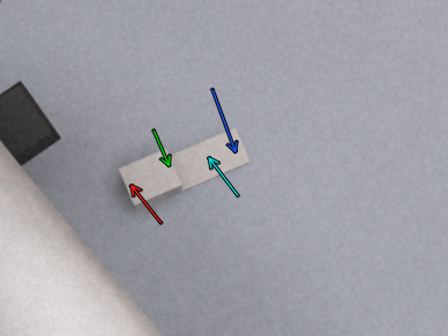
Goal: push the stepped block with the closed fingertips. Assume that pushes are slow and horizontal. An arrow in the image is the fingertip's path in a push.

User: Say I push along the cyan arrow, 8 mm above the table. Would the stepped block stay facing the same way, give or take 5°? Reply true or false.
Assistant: false
